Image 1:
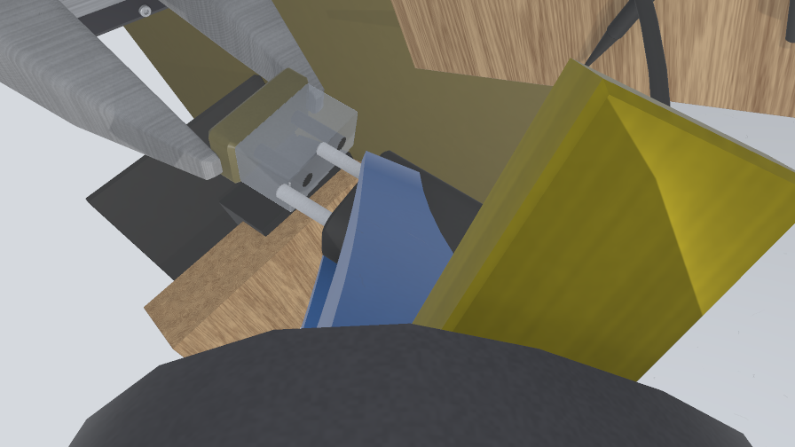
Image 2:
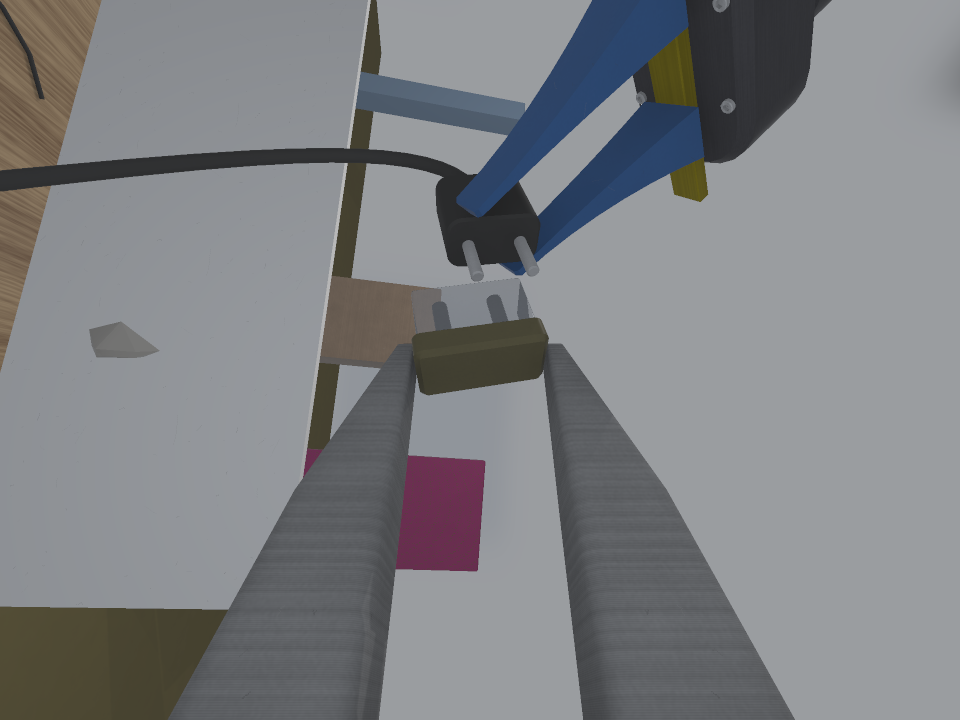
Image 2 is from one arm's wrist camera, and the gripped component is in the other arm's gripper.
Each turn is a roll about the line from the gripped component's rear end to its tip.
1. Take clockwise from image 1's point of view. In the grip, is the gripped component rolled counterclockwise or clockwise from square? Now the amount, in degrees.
Counterclockwise, 31.9°

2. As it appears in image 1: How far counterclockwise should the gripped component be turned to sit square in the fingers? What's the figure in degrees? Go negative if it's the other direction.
-31.9

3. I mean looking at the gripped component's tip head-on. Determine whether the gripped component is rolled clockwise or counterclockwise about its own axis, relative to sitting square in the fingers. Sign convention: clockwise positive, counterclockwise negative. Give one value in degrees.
31.9

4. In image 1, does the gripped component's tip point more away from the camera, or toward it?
Away
